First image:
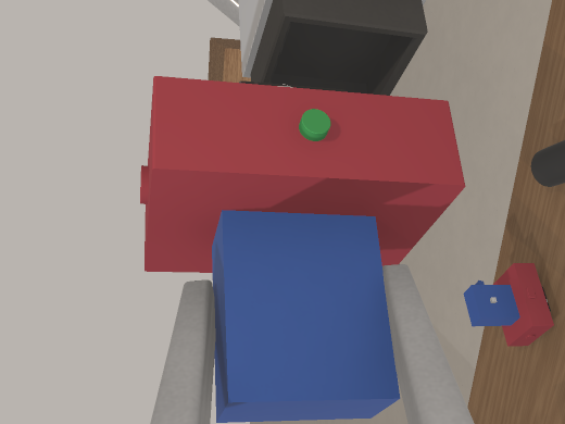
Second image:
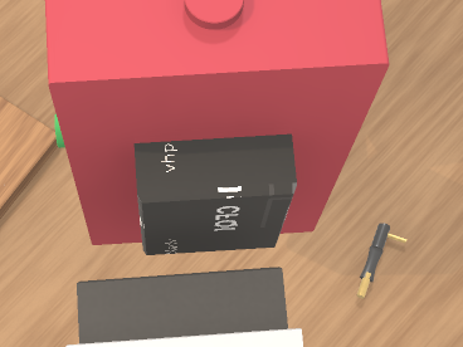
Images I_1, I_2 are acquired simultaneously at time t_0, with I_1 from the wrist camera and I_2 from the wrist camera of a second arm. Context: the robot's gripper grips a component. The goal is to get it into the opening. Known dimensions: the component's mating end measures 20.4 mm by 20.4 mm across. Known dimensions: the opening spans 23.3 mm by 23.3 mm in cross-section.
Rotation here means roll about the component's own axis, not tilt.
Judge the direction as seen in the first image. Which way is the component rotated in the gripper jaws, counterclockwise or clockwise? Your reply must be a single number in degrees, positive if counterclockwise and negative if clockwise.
-15
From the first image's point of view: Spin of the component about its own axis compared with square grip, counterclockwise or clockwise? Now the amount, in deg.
clockwise, 15°
